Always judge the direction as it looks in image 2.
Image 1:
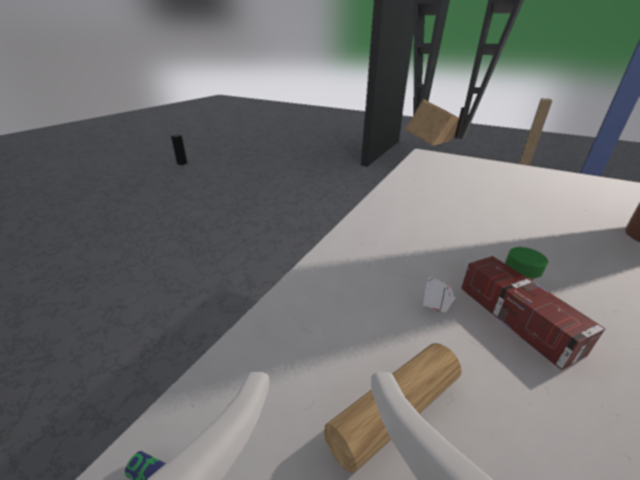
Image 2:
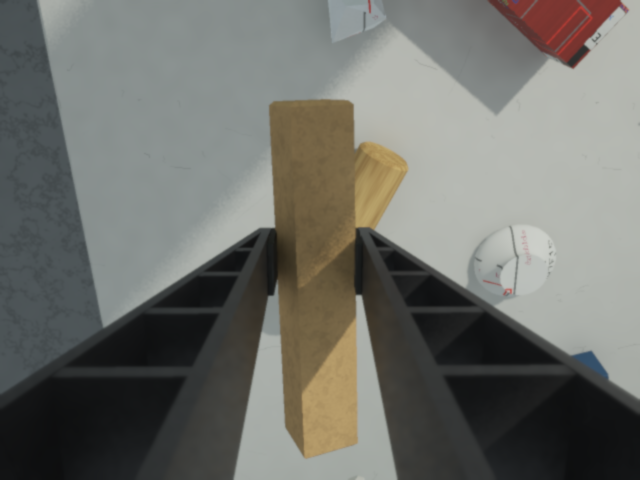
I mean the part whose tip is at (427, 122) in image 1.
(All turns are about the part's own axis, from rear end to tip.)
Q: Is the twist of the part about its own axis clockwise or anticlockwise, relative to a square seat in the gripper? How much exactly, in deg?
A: Anticlockwise, 22.2°
